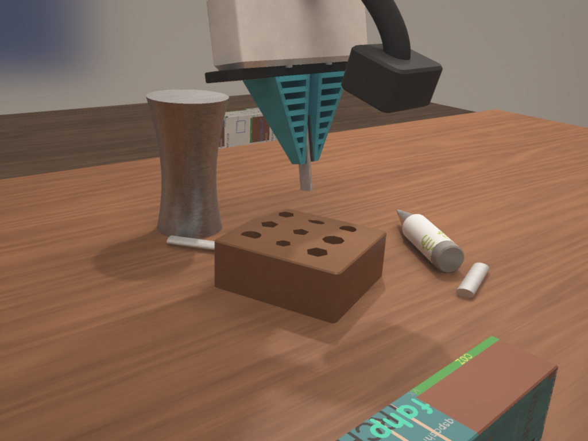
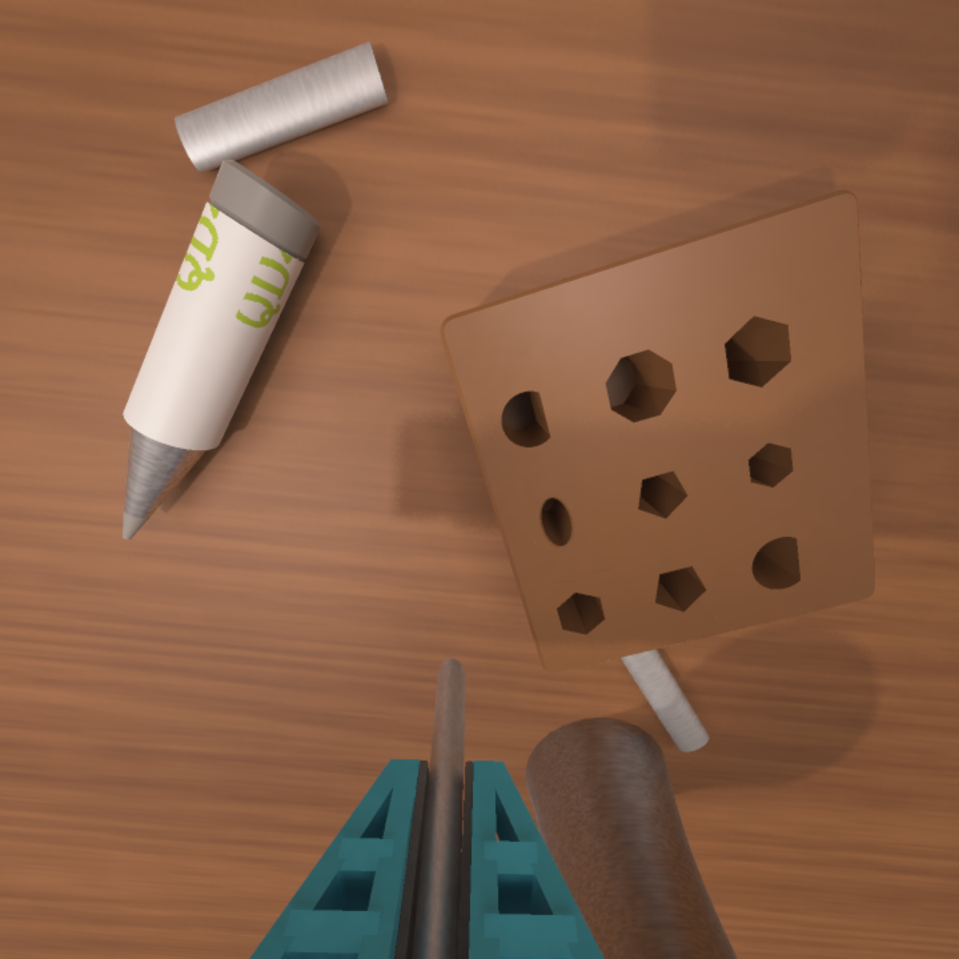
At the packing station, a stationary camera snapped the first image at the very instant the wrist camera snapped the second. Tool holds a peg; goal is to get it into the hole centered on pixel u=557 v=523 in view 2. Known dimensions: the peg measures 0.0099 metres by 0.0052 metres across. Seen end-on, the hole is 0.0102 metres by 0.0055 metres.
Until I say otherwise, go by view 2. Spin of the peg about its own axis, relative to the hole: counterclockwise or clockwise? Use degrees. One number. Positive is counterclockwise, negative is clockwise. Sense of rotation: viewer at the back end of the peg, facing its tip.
-17.5

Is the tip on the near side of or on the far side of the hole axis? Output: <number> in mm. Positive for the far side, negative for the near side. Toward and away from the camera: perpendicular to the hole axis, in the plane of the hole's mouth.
25.9

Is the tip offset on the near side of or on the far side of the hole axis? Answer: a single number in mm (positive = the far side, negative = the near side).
25.9

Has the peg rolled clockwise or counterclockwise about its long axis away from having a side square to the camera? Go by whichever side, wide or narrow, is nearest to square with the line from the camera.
Counterclockwise

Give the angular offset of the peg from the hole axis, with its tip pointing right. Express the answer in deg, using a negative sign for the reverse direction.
-0.2

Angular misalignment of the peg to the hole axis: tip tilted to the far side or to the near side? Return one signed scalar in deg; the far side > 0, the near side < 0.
-9.4

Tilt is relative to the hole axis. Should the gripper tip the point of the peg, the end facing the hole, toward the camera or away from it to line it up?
Away from it

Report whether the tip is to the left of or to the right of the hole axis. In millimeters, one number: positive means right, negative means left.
-22.6

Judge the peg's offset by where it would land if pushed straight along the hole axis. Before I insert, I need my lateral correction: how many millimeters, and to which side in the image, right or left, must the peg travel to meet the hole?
22.6 mm, right
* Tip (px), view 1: x=306, y=189
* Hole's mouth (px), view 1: x=316, y=221
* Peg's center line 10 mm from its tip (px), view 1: x=305, y=174
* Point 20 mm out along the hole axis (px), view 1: x=318, y=189
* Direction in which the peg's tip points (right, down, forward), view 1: [0.08, 0.96, 0.26]
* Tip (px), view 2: x=451, y=677
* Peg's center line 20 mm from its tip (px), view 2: x=445, y=793
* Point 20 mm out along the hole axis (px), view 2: x=580, y=574
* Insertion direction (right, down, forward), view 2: [0.01, -0.27, 0.96]
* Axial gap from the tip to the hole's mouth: 8.7 mm
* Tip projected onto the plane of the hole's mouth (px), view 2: x=454, y=647
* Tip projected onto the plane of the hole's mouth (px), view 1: x=305, y=202

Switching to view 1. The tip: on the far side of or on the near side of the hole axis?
Far side
